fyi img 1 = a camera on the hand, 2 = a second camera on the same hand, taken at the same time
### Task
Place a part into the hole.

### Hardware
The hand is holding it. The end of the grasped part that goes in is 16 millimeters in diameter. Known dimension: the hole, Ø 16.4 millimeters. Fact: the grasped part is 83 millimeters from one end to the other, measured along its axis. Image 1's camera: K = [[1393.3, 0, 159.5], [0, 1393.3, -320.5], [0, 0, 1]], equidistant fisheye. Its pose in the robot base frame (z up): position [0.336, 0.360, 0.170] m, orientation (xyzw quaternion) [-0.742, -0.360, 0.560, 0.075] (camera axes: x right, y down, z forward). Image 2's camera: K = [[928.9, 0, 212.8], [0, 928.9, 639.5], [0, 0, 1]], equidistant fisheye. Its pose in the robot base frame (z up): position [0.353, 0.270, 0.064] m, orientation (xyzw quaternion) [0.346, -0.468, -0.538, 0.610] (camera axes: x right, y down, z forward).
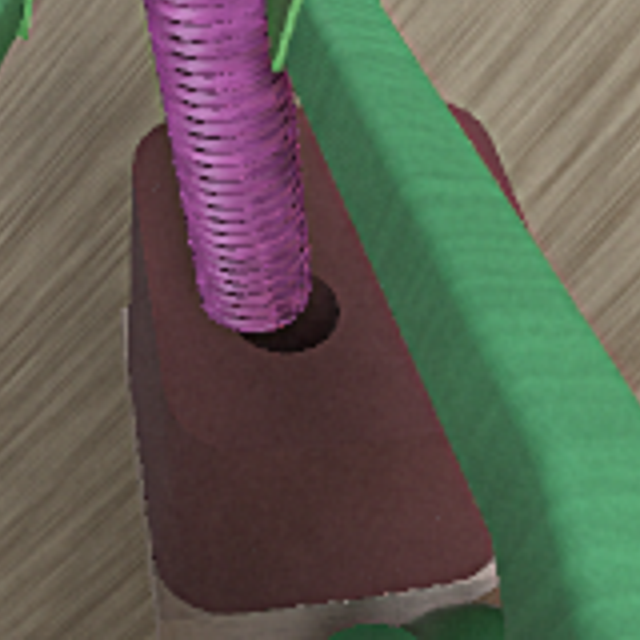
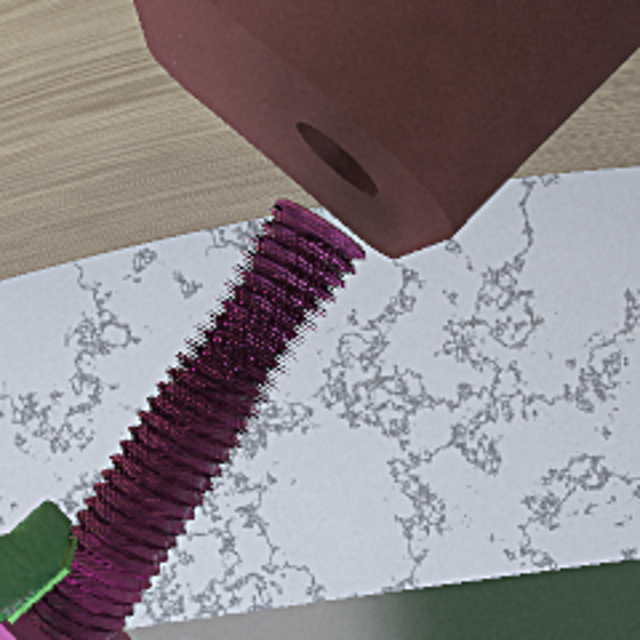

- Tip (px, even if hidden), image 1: (256, 289)
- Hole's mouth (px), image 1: (283, 308)
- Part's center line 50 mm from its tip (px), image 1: (218, 27)
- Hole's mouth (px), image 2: (337, 159)
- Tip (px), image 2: (322, 225)
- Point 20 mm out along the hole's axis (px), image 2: (246, 254)
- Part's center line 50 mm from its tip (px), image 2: (139, 508)
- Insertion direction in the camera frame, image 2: [0.67, -0.70, -0.26]
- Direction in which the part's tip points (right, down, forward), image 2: [0.54, -0.79, -0.30]
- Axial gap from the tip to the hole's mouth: 10 mm
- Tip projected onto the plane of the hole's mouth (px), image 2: (367, 179)
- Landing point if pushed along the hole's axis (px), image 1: (251, 330)
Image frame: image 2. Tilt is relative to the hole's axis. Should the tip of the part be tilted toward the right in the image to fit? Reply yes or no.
yes
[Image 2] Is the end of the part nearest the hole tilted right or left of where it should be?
left
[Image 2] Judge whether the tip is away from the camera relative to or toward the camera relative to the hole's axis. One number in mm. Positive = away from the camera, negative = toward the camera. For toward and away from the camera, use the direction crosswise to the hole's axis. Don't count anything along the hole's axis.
-3
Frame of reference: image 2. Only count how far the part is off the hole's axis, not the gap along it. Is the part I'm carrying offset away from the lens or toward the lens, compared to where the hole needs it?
It's offset toward the lens.
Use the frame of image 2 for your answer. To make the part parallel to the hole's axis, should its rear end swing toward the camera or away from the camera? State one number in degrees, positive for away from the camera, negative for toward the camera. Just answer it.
-1
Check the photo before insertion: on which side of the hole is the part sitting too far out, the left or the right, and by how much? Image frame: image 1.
The left, 4 mm
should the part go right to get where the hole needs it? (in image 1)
yes
